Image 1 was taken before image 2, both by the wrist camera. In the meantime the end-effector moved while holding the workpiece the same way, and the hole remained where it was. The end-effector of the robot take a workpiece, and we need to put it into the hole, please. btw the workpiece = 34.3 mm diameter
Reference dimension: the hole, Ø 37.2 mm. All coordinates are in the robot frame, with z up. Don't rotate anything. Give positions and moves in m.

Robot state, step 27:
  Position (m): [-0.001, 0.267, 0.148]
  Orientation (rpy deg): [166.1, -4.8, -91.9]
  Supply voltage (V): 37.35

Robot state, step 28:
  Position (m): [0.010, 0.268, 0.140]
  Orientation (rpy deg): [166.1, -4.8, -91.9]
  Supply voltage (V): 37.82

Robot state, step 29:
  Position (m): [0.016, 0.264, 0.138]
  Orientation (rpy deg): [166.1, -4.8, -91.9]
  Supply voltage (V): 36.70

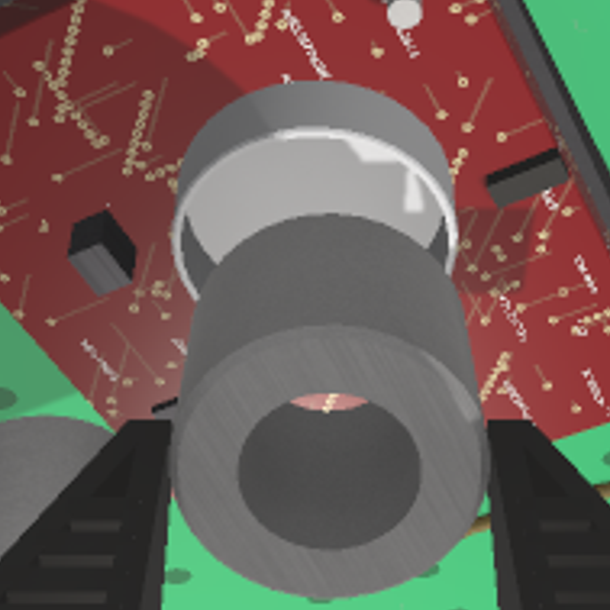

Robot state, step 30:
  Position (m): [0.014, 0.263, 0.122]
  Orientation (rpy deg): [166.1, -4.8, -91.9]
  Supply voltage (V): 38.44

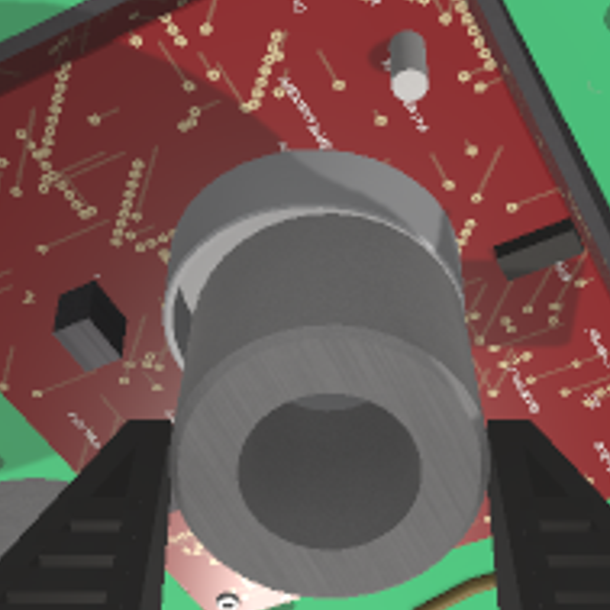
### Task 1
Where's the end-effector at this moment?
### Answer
[0.014, 0.263, 0.122]
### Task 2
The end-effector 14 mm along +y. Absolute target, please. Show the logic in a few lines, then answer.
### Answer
Now at [0.014, 0.263, 0.122]
Move by [0.000, 0.014, 0.000]
x: 0.014 + 0.000 = 0.014
y: 0.263 + 0.014 = 0.277
z: 0.122 + 0.000 = 0.122
=> [0.014, 0.277, 0.122]
